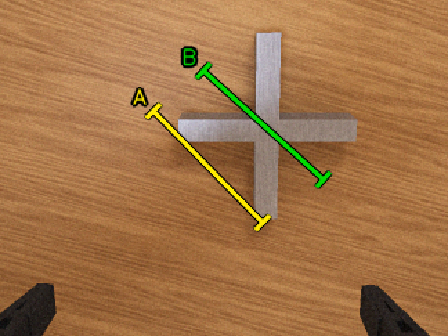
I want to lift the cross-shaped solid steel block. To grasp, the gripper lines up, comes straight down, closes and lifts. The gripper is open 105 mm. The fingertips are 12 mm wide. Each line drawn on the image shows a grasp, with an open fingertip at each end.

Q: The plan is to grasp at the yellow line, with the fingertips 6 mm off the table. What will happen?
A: A finger catches its edge, and pushes it aside.
